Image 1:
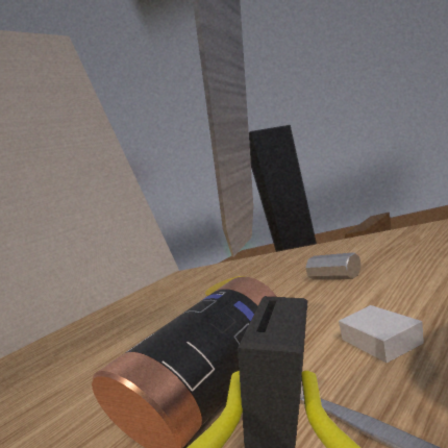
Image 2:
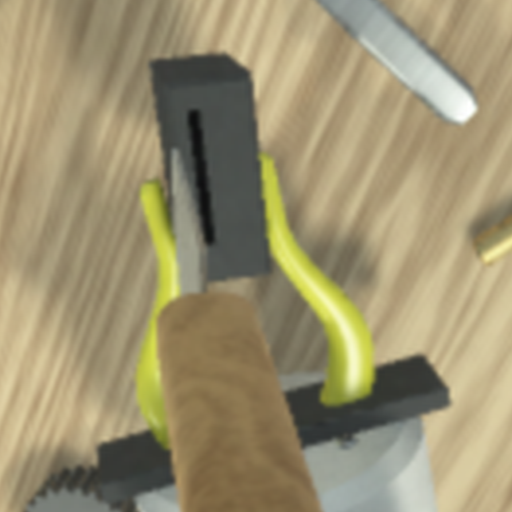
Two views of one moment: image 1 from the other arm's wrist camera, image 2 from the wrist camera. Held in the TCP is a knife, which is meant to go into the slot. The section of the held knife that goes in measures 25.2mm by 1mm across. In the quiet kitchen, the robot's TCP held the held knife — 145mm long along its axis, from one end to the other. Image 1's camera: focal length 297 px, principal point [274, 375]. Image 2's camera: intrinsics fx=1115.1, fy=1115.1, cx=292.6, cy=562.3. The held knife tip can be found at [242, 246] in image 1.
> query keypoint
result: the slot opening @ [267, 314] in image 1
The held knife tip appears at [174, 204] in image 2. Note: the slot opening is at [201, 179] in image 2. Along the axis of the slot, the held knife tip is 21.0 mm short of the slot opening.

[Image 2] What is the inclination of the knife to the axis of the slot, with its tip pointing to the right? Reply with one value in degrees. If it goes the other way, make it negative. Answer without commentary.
1
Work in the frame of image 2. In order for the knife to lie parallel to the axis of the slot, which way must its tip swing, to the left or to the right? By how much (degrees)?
1° left
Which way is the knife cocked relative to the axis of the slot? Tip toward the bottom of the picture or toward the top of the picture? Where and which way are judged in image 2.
up
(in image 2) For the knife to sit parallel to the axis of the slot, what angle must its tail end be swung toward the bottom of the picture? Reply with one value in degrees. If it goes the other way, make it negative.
-7
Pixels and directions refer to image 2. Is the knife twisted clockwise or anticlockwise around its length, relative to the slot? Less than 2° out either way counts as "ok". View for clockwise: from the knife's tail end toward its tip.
clockwise
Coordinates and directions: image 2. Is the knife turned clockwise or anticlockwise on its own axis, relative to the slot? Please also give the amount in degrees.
5° clockwise
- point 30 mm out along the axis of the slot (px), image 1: [267, 212]
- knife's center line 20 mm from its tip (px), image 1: [234, 164]
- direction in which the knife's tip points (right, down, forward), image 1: [0.03, 0.76, 0.65]
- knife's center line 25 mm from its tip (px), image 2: [186, 252]
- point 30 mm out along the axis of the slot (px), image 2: [219, 210]
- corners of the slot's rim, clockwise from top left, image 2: [186, 110], [199, 109], [216, 244], [203, 246]
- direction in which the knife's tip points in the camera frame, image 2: [-0.16, -0.58, 0.80]
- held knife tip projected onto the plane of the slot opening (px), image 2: [166, 183]
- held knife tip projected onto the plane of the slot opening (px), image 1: [245, 313]
